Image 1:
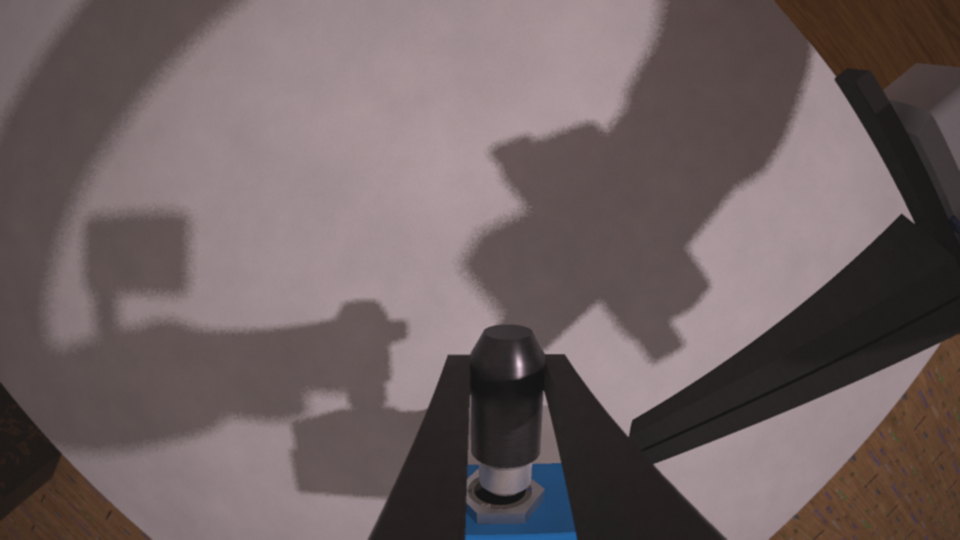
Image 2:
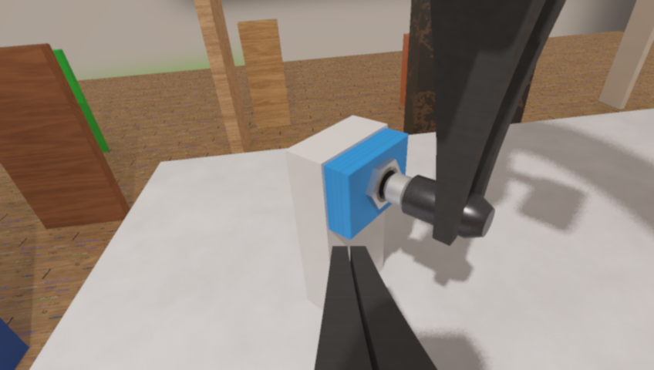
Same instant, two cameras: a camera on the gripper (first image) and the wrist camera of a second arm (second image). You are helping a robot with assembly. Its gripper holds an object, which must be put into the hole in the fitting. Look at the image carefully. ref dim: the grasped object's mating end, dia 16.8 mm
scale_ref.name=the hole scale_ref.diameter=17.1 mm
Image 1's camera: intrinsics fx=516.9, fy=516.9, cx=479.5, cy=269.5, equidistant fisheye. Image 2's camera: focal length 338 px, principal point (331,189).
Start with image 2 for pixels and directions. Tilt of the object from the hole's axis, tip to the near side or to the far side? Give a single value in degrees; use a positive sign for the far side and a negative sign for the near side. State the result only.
0.0

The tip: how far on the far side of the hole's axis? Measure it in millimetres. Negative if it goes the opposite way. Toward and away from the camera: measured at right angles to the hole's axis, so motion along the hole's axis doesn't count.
-2

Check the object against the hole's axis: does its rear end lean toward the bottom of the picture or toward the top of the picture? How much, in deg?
0.0°

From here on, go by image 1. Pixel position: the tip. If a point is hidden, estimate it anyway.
(504,485)

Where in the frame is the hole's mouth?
(499,490)

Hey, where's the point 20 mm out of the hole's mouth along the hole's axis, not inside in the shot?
(500,438)

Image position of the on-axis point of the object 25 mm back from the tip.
(506,419)

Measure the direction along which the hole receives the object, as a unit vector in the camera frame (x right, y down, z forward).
[0.00, 0.98, 0.19]

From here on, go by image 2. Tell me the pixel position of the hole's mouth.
(387,184)

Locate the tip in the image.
(389,185)

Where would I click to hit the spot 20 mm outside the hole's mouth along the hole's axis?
(419,196)

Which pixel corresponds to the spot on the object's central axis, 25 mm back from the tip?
(431,201)

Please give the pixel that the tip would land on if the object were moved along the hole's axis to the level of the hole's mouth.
(385,184)

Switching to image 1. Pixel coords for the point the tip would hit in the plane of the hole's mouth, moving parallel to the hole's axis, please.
(504,491)
